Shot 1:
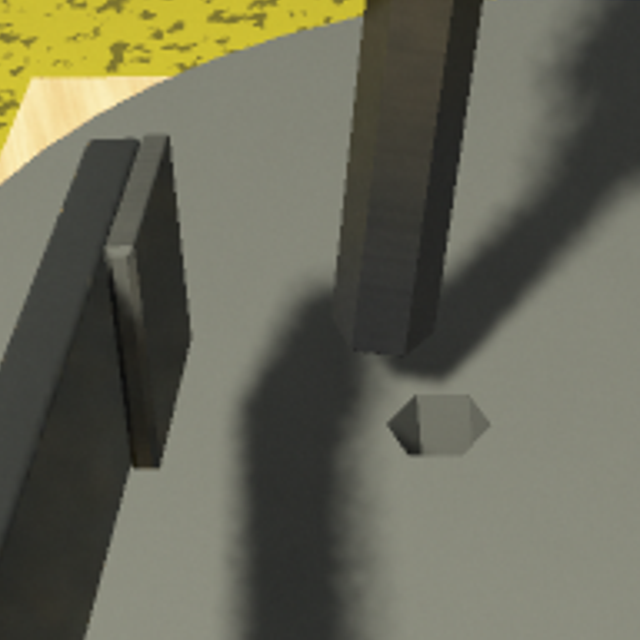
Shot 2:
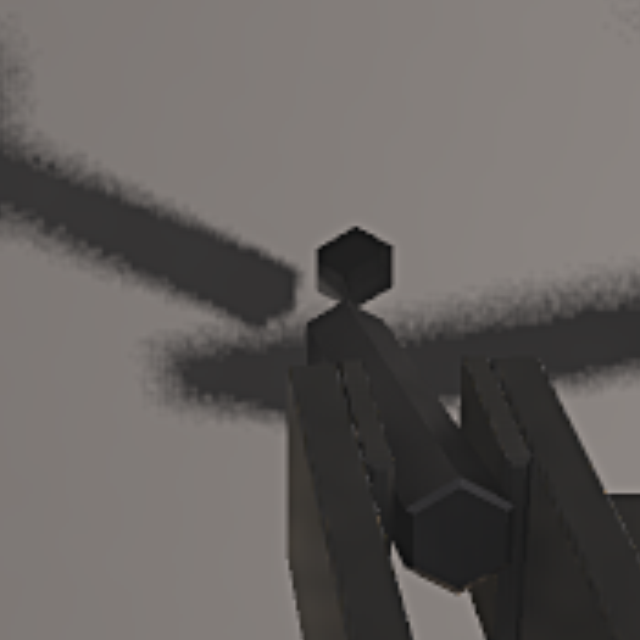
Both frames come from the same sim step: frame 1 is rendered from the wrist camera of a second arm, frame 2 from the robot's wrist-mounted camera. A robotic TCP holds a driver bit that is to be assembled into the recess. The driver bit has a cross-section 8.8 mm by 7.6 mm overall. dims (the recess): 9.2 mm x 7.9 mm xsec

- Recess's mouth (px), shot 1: [438, 424]
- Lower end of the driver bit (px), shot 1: [381, 329]
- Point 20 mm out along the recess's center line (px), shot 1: [424, 239]
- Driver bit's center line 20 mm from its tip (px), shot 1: [406, 138]
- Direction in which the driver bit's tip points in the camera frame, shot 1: [-0.10, 0.76, 0.64]
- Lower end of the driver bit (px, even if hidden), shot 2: [344, 341]
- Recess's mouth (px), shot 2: [354, 268]
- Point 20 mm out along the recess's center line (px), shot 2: [378, 340]
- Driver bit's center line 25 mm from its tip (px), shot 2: [378, 399]
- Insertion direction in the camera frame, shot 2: [0.03, -0.46, 0.89]
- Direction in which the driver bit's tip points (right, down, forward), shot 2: [0.02, -0.30, 0.95]
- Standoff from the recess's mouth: 9.0 mm
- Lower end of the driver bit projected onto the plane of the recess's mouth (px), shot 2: [334, 309]
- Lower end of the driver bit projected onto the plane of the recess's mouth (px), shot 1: [389, 409]
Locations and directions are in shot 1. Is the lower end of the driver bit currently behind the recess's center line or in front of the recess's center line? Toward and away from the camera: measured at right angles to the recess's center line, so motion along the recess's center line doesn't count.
Behind
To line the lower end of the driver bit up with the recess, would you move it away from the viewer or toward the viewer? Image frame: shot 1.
Toward
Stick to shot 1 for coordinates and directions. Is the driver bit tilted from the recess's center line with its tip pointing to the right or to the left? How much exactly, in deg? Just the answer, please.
10° left
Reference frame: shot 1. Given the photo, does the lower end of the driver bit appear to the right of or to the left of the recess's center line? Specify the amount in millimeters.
4.1 mm left
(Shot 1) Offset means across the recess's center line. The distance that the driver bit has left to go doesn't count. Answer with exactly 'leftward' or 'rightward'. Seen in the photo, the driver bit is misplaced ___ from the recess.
leftward
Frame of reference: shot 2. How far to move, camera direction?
3.7 mm toward the camera.
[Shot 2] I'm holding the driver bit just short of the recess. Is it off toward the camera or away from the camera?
It's off away from the camera.
